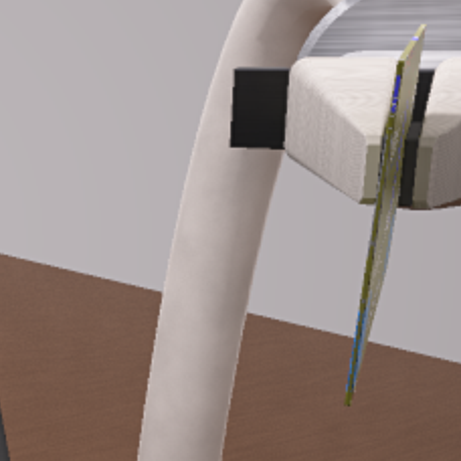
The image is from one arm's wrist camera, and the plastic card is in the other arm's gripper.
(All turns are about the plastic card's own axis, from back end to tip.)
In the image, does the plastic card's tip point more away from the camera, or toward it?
Toward
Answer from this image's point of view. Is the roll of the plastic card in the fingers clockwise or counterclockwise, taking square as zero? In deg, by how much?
Clockwise, 2.8°
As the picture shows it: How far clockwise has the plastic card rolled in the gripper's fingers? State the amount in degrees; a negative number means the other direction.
2.8
